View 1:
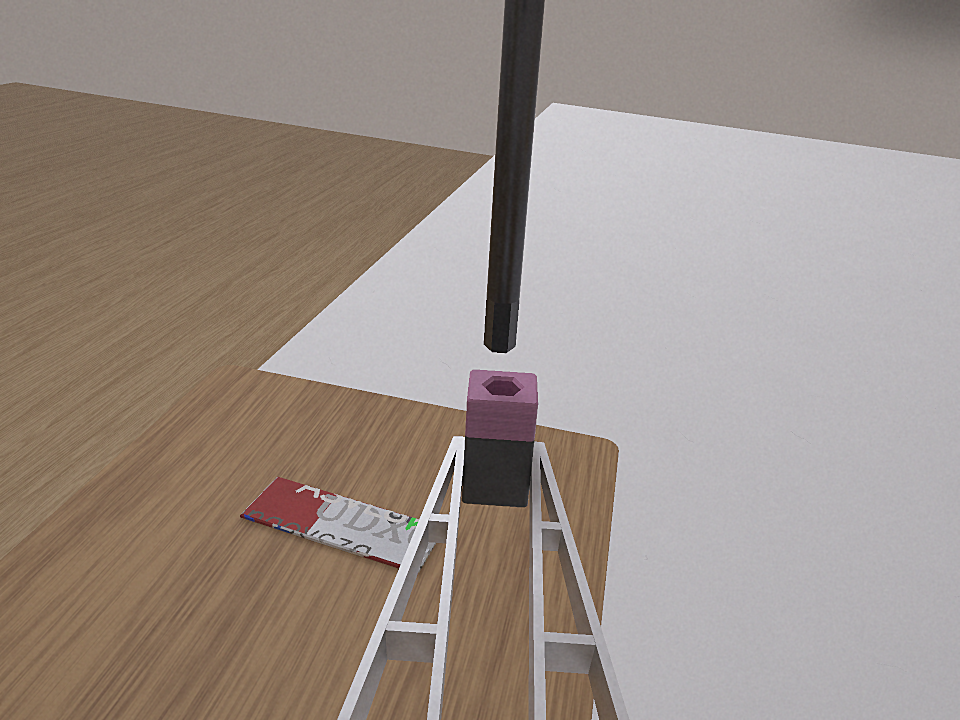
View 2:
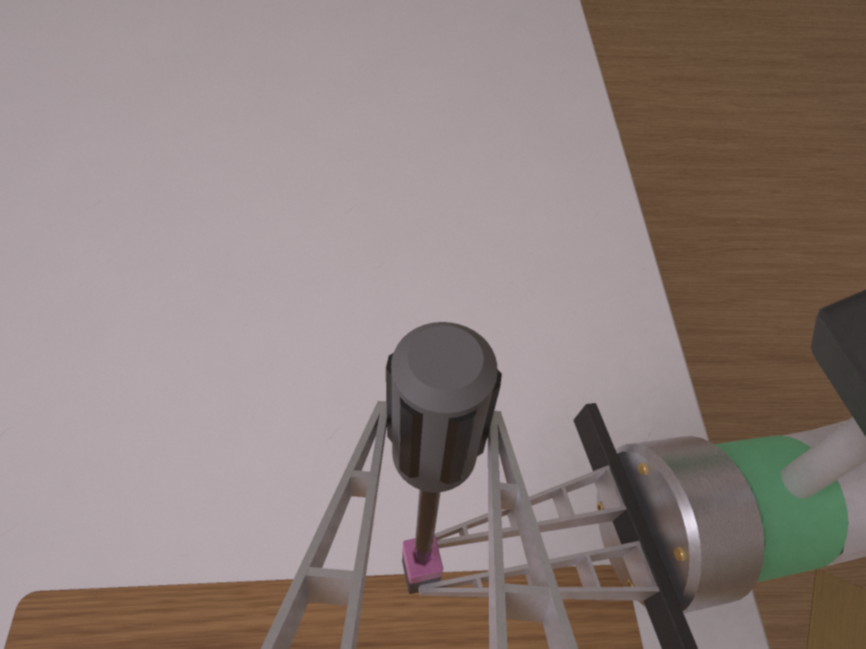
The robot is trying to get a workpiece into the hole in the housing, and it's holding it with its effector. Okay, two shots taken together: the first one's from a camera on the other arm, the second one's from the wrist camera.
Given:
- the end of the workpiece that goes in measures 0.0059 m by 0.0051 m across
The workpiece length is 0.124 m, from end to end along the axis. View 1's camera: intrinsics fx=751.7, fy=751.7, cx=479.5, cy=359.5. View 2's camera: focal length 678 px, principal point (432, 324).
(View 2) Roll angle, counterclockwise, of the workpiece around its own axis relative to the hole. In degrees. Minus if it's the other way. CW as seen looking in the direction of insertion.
0
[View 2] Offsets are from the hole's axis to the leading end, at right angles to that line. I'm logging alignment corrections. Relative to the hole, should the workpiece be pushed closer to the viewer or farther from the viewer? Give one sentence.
It should be pushed farther from the viewer.
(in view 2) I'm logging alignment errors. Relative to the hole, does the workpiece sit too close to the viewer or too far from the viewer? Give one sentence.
It sits too close to the viewer.
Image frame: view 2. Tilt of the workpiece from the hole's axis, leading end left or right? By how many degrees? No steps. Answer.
0°
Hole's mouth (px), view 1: (503, 385)
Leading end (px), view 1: (499, 347)
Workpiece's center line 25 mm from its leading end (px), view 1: (509, 213)
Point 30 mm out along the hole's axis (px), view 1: (515, 231)
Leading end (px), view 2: (422, 552)
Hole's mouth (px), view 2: (422, 555)
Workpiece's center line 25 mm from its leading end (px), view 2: (425, 528)
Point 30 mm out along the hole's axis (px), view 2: (426, 527)
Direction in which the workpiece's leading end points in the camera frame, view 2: [-0.05, 0.57, 0.82]
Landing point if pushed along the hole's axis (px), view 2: (422, 559)
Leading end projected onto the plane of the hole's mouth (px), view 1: (496, 383)
